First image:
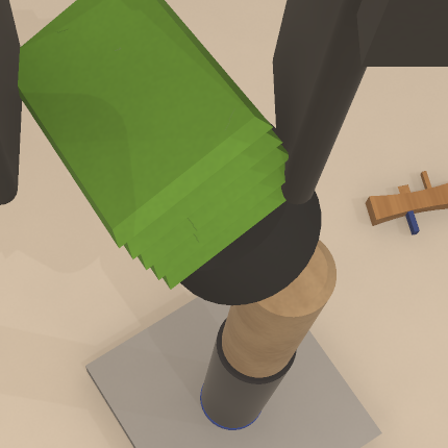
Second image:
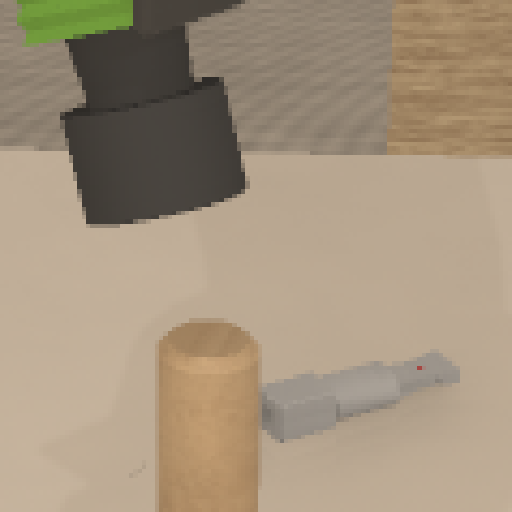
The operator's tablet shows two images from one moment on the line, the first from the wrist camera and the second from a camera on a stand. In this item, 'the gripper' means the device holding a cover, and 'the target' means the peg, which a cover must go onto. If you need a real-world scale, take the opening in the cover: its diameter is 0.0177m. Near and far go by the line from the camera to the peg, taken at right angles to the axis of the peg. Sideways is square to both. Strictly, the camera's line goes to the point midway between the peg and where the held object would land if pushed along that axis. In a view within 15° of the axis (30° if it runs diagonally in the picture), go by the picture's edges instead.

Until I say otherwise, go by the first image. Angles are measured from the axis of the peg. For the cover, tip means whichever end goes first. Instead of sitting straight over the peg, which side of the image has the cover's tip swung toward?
Right
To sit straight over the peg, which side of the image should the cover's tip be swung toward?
Left
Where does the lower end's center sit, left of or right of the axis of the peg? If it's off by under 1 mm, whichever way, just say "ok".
Left
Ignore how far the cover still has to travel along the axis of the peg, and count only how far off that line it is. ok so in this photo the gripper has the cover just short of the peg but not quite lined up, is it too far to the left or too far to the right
too far to the left
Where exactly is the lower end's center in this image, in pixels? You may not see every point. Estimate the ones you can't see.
(240, 227)
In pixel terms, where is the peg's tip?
(291, 268)
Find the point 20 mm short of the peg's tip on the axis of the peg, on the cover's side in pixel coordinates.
(308, 231)
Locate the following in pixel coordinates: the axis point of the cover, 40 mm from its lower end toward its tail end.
(145, 118)
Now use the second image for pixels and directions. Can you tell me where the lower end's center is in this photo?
(167, 206)
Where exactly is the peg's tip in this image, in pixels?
(208, 338)
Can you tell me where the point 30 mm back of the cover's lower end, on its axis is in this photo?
(123, 21)
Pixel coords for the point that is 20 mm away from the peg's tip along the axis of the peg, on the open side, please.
(209, 228)
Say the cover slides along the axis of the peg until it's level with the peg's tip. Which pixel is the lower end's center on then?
(168, 312)
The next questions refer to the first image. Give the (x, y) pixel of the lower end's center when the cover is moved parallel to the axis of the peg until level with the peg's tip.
(231, 264)
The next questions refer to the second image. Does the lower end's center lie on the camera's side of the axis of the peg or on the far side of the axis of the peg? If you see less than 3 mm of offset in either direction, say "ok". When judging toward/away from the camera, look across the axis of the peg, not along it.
Far side
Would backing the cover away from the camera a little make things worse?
Yes
